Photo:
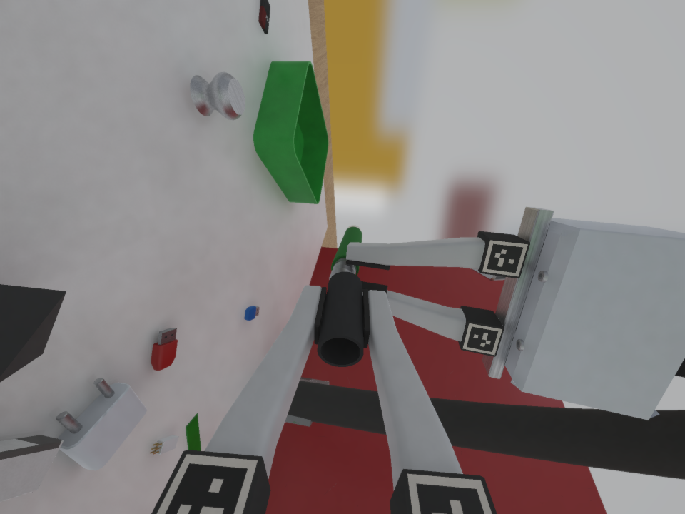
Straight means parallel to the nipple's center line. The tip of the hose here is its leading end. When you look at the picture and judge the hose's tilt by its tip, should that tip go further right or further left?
The tip should go further right.
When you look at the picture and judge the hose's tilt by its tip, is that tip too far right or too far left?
The tip is too far left.
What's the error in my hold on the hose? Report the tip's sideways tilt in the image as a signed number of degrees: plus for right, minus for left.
-4.9°
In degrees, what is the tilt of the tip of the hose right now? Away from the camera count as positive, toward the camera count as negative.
-12.2°
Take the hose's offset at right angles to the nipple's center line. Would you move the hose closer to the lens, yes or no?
No
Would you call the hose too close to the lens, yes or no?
Yes
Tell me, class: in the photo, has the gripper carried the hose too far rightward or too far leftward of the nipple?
It has carried it too far rightward.
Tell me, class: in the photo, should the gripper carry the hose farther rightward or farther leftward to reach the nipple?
It should carry it farther leftward.
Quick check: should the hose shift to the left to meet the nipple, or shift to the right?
It should shift to the left.
